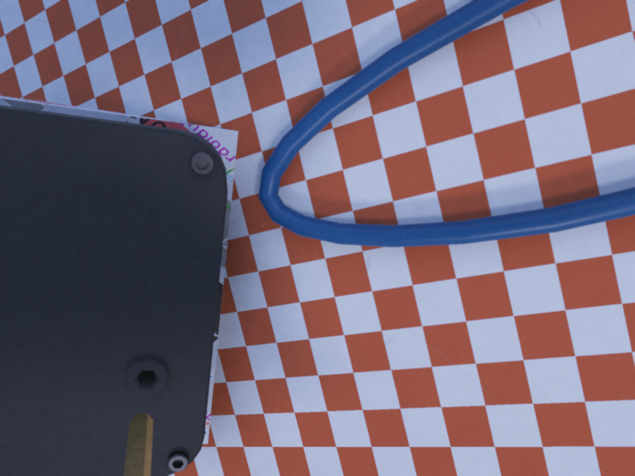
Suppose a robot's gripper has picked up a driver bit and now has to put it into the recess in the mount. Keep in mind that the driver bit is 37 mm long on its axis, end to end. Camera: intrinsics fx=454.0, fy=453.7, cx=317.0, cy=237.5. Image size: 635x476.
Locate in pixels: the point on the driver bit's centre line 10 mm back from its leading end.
(137, 465)

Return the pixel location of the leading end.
(141, 420)

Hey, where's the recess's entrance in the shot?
(146, 379)

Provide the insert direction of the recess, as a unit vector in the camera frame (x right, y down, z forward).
[-0.20, -0.25, 0.95]

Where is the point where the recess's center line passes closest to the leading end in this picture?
(131, 432)

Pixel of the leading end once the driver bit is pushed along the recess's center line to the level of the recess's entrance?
(155, 369)

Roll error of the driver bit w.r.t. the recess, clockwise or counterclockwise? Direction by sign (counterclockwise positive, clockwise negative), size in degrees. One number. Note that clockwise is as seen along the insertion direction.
0

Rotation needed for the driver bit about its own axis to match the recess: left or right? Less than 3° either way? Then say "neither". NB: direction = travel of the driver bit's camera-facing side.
neither

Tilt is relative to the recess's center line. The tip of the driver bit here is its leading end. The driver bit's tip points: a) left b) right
a

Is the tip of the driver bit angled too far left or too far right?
Too far left

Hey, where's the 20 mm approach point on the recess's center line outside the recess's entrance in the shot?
(128, 441)

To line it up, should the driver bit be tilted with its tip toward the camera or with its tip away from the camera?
Tilt it 7° with its tip away from the camera.

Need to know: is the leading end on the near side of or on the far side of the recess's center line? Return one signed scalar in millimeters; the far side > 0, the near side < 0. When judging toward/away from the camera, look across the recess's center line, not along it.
-2.8

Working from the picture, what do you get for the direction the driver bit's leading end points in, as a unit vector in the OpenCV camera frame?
[-0.28, -0.39, 0.88]
